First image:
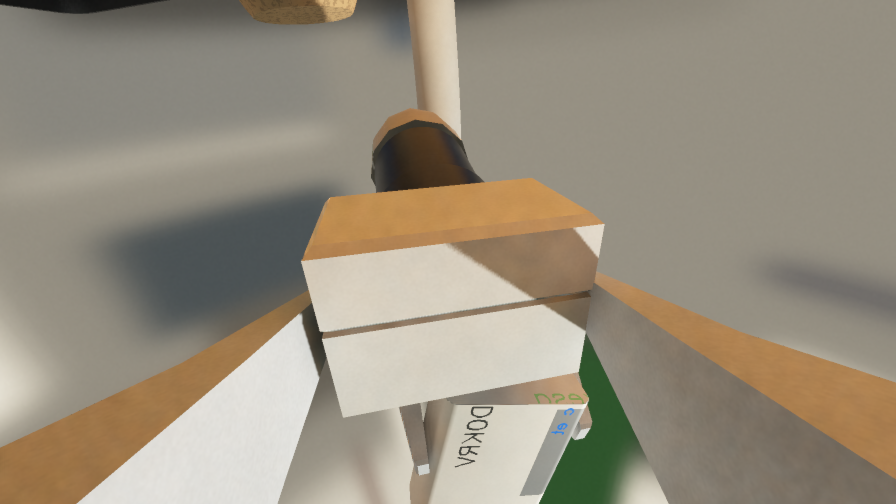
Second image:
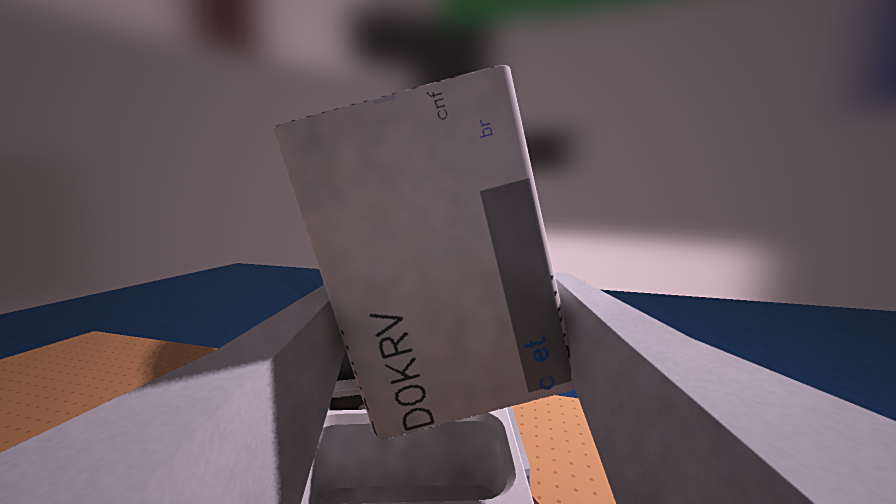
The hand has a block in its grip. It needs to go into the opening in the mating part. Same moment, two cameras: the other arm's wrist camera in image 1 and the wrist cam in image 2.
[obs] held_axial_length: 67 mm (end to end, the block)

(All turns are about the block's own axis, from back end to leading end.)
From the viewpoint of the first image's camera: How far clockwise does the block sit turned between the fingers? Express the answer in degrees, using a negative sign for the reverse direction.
2

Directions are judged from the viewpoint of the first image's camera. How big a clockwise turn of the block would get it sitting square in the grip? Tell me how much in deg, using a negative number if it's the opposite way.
-2
